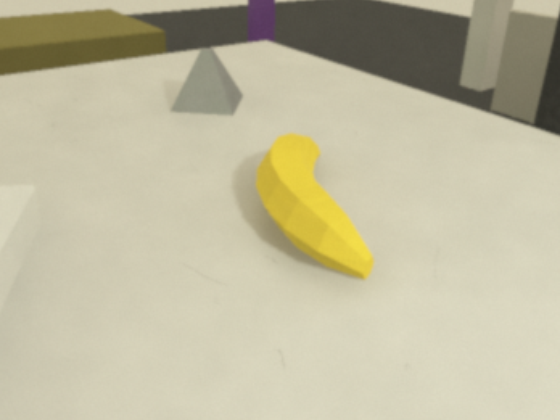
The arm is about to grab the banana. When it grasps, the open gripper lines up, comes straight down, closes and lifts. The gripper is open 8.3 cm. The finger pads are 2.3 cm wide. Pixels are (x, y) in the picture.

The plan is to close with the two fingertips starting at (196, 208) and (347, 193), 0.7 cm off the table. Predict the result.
It's held firmly, and lifts cleanly.
